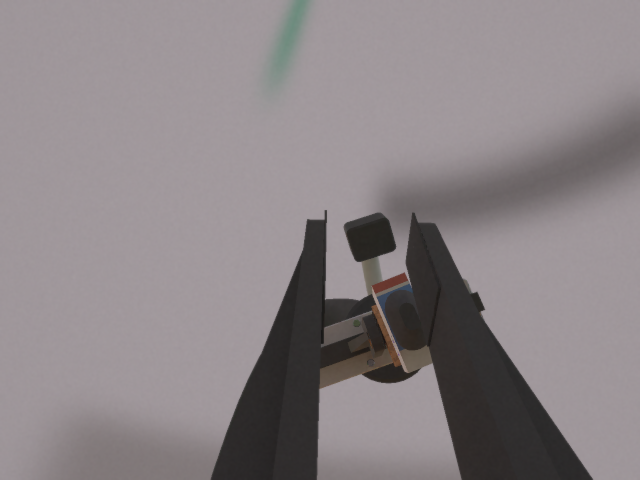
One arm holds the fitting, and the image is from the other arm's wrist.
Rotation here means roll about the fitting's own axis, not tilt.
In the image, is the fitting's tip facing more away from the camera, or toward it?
Toward

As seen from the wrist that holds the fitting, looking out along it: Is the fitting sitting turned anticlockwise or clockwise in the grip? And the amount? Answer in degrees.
2.3° clockwise
